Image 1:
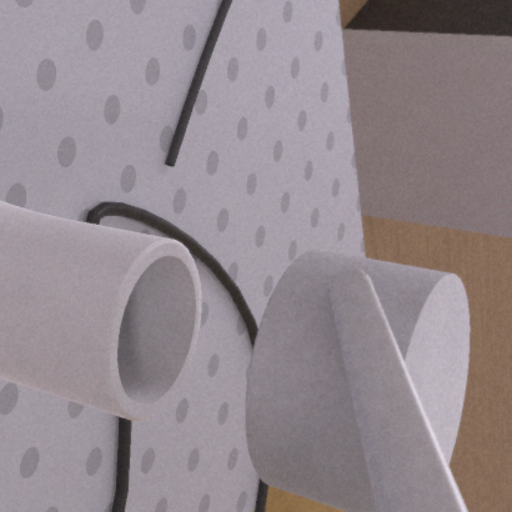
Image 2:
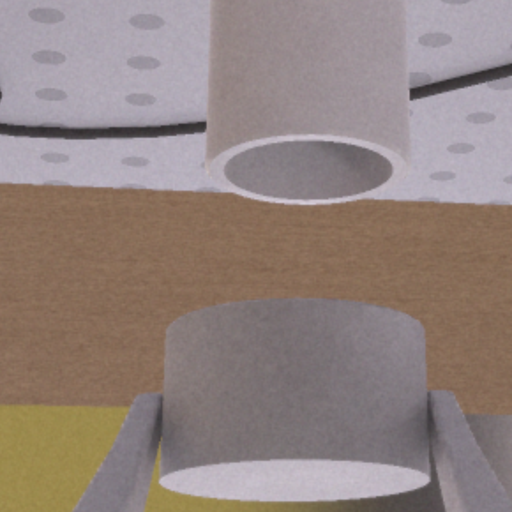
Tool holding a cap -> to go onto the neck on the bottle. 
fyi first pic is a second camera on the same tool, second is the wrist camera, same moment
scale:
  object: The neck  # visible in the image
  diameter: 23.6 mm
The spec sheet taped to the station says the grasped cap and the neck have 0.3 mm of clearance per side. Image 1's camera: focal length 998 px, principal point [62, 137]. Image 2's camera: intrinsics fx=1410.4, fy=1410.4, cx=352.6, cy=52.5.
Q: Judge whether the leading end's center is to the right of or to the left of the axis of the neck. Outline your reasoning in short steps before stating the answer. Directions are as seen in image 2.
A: Leading end at [295, 332], neck at [308, 171]
Gap along the axis ≈ 18.3 mm
Pushed straight on, it lands at [296, 174]
Its miss has a component of 12.2 px to the left
Scale that way ≈ 8.72 px/mm
Offset = 12.2 / 8.72 = 1.4 mm
So: left
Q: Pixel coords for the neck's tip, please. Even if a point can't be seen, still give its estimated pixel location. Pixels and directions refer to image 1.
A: [159, 330]
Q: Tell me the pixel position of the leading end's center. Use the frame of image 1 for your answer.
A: [297, 365]
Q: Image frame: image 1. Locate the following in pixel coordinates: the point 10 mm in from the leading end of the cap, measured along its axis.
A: [380, 387]
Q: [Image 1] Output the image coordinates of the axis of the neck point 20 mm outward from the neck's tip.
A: [305, 367]
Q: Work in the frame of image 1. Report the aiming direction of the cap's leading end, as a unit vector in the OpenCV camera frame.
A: [-0.80, -0.11, 0.59]
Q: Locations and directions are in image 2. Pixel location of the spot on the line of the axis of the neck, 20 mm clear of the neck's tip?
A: [308, 345]
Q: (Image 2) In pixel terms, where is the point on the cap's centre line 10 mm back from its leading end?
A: [295, 425]
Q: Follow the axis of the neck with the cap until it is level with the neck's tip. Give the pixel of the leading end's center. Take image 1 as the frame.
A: [164, 332]
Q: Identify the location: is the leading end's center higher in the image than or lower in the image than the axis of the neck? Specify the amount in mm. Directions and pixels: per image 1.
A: 0.1 mm lower
